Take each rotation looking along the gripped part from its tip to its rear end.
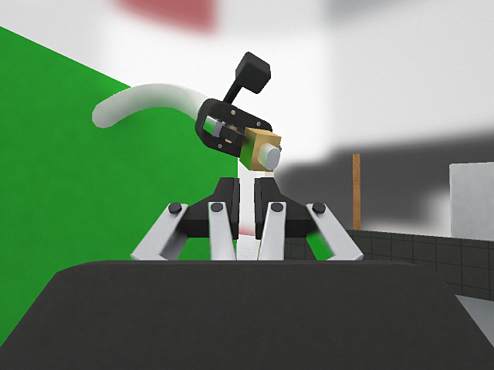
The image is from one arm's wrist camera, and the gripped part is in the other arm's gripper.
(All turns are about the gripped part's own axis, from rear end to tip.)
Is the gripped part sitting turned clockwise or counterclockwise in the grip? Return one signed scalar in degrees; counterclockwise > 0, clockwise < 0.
13
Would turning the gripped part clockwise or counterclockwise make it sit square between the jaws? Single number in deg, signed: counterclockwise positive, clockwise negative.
-13
